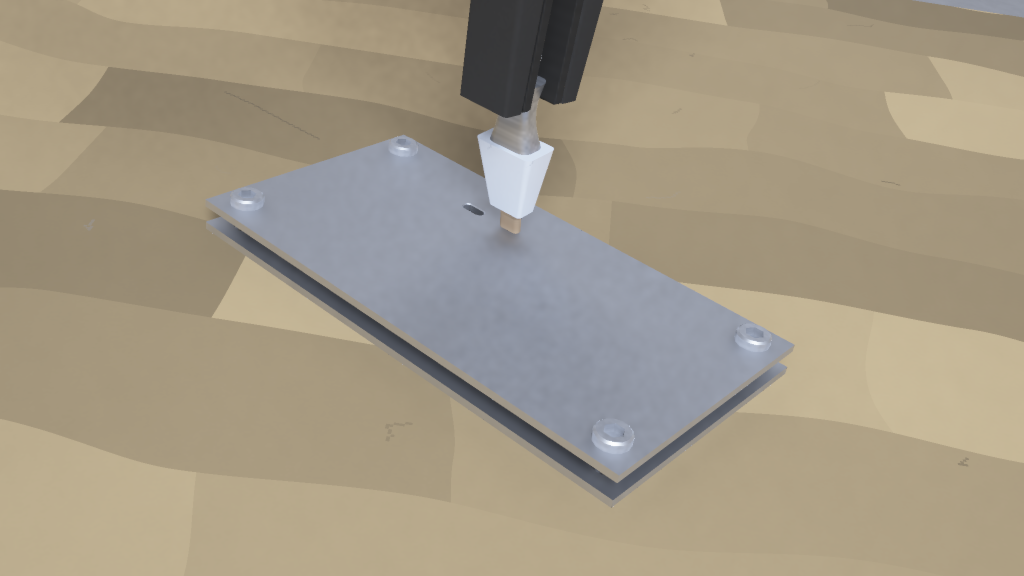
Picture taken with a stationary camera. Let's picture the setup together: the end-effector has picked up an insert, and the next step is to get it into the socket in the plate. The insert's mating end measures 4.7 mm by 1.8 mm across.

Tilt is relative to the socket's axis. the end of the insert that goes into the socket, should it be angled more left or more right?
left
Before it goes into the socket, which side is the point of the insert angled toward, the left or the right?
It's angled toward the right.
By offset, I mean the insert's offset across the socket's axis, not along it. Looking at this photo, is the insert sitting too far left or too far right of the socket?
It's sitting too far right.
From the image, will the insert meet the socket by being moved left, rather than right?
Yes
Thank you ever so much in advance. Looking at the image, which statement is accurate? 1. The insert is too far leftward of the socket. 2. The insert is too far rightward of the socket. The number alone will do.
2
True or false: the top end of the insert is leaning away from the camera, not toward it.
False
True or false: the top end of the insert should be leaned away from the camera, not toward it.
True
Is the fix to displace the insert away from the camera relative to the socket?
Yes
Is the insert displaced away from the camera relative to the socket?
No
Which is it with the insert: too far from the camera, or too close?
Too close to the camera, 6 mm.
